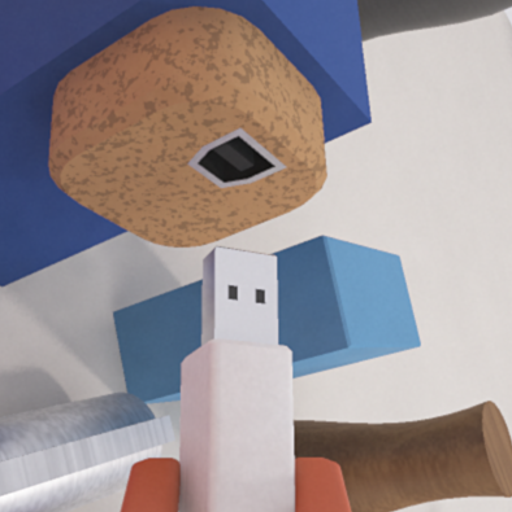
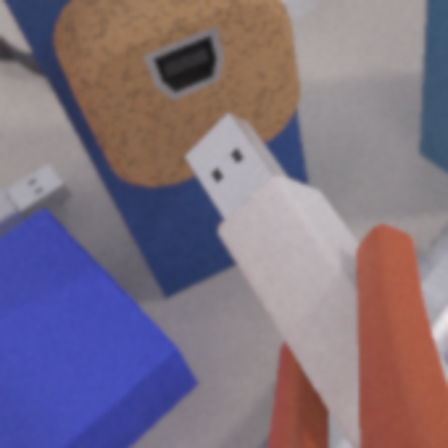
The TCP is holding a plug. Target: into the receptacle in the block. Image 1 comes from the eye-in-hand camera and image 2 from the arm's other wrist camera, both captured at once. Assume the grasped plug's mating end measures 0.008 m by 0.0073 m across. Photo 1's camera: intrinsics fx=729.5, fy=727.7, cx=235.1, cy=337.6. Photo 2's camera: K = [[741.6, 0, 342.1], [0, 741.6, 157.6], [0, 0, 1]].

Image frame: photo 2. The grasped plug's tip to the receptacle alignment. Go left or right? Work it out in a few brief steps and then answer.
Tip at (222, 140), receptacle at (188, 66)
Gap along the axis ≈ 15.5 mm
Pushed straight in, it lands at (179, 67)
Its miss has a component of 8.3 px left
Scale that way ≈ 7.12 px/mm
Offset = 8.3 / 7.12 = 1.2 mm
Answer: Right

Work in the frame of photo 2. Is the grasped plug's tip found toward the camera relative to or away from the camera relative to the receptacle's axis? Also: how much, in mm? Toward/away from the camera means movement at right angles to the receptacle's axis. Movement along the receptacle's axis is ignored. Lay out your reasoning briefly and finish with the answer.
Photo 2: tip at (222, 140), receptacle at (188, 66)
Photo 1: tip at (235, 260), receptacle at (233, 162)
Let g be the gap along the axis, d the offset away from photo 2's camera, and s the offset to the right in photo 2
s ≈ -1.2 mm
In photo 2 it looks 10.4 mm out along the axis: 0.7 g + 0.71 d + 0.01 s = 10.4
In photo 1 it looks -0.3 mm across the axis (right is positive): -0.71 d + 0.7 s = -0.3
Solving: g = 15.6 mm, d = -0.8 mm
Answer: Toward, 0.8 mm

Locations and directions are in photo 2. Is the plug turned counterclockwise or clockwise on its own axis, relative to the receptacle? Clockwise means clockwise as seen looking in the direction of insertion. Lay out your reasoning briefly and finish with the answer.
Across its tip, its midline runs from (201, 161) to (243, 119)
Matched to the receptacle, that would run from (195, 154) to (249, 126)
So it's rolled about 31° counterclockwise
Answer: Counterclockwise

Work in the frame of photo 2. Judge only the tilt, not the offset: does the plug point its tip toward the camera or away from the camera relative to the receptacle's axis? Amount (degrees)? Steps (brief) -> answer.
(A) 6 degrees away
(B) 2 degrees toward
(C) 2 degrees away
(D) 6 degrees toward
Tip at (222, 140)
30 mm back along its center line: (349, 327)
If it were straight, that would be at (333, 327)
The difference has a component of 10.3 px away from the camera
At about 3.57 px/mm, that's 10.3 / 3.57 = 2.9 mm
Its rear end leans asin(2.9 / 30) = 6° that way, so its tip points toward the camera
Answer: D
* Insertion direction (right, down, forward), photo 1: [-0.03, -0.93, 0.37]
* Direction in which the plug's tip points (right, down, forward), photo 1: [0.00, -0.96, 0.27]
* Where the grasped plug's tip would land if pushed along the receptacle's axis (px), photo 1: (231, 156)

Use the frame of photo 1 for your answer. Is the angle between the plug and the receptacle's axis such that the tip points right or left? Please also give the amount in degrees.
Right, 2 degrees

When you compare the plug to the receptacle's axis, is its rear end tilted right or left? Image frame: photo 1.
Left
